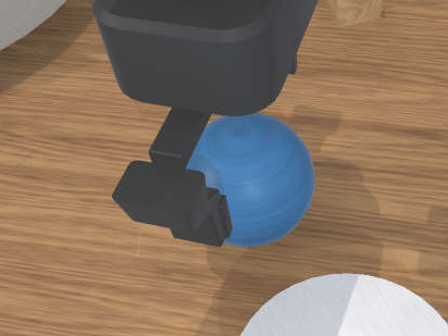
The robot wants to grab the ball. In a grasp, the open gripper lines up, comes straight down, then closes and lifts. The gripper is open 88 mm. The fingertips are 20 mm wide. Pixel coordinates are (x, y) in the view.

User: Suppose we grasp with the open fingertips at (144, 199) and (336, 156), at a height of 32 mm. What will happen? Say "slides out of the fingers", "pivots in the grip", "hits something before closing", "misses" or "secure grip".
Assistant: secure grip
